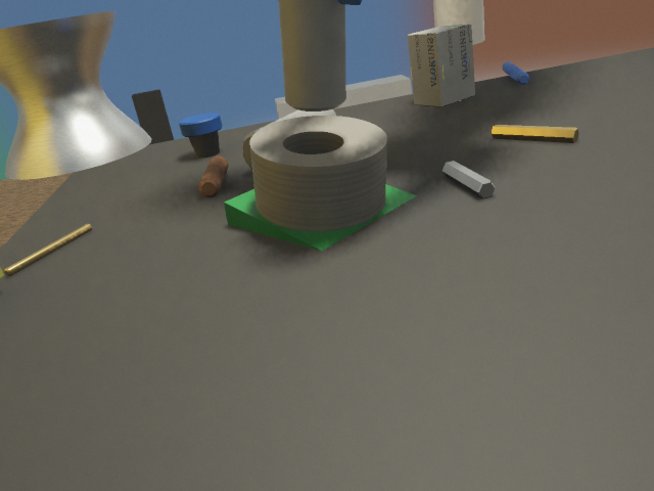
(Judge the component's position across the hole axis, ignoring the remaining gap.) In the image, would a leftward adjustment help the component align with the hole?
Yes
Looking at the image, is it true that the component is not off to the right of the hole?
No
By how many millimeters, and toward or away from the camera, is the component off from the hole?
5.2 mm away from the camera.
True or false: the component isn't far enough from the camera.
False
